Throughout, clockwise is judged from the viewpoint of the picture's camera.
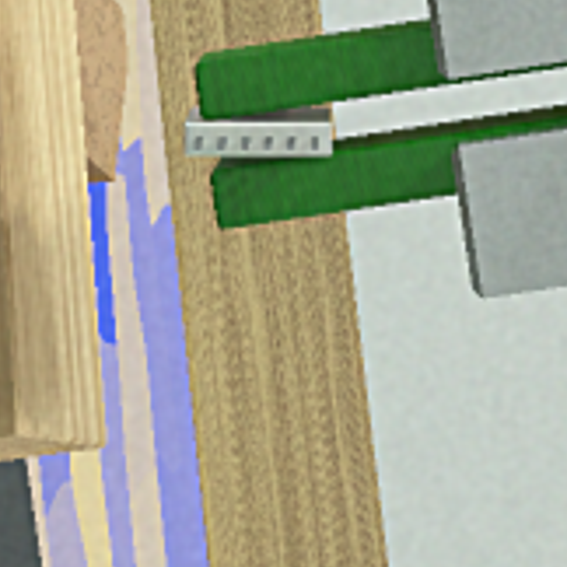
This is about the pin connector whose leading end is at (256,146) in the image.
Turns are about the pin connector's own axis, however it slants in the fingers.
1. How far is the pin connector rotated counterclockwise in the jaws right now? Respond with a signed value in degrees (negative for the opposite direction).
-9
